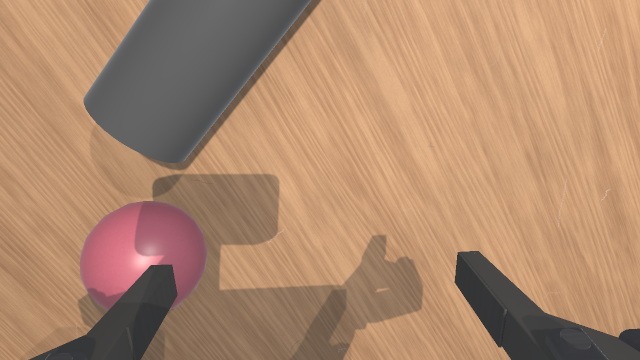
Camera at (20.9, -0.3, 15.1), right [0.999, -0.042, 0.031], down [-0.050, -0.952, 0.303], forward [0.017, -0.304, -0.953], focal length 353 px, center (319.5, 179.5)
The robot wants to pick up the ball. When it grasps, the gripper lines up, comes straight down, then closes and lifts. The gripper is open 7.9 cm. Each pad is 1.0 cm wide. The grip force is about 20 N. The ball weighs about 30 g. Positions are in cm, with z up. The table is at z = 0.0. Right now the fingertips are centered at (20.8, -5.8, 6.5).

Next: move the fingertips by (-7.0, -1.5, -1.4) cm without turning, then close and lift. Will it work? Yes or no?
No
